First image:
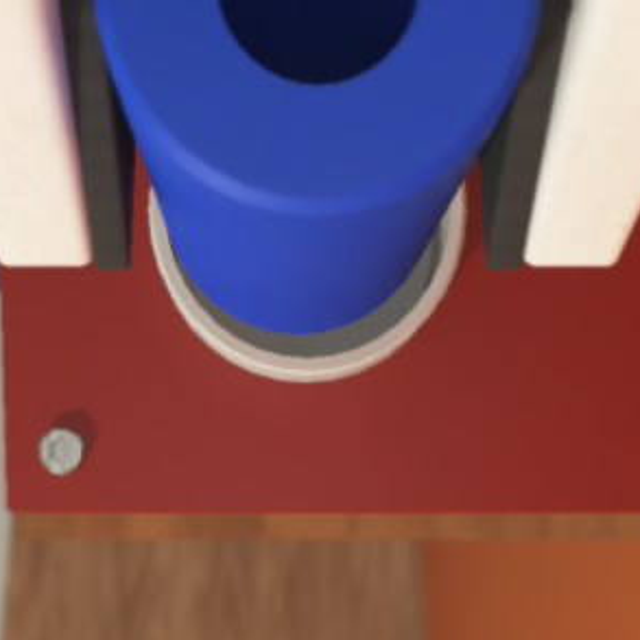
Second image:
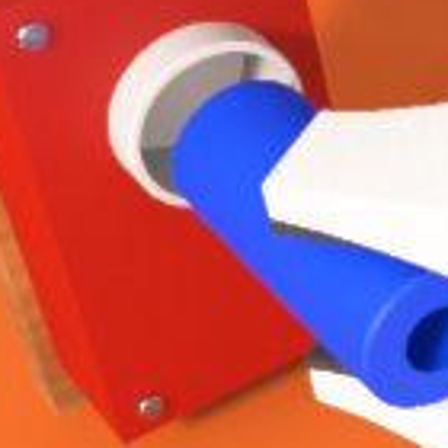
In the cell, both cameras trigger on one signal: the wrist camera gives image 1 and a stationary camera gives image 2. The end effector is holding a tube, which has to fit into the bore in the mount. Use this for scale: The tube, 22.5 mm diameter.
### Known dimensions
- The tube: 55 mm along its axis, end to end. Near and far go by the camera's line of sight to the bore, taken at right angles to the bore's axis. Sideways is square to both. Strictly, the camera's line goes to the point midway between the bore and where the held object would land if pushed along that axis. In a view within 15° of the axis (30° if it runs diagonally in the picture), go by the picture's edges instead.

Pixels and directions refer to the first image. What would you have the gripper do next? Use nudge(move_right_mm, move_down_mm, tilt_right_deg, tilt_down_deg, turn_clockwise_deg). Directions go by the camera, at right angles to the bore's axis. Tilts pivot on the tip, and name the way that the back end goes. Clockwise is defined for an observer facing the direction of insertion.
nudge(0.9, 0.0, 0, 0, 0)
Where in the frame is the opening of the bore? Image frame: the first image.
(308, 210)
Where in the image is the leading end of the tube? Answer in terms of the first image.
(299, 191)
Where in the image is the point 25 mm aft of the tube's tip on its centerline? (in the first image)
(305, 118)
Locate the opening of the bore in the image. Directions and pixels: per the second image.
(219, 126)
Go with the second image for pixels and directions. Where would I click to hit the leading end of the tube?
(244, 148)
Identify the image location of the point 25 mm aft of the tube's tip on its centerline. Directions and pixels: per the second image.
(329, 230)
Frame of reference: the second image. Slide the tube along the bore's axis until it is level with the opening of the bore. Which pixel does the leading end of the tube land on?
(218, 122)
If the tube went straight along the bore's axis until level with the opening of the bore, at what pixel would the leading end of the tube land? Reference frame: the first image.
(297, 210)
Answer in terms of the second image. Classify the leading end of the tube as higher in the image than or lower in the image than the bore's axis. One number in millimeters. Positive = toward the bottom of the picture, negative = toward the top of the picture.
-0.3
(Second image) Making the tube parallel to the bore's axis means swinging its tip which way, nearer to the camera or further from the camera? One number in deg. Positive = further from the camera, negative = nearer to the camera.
0
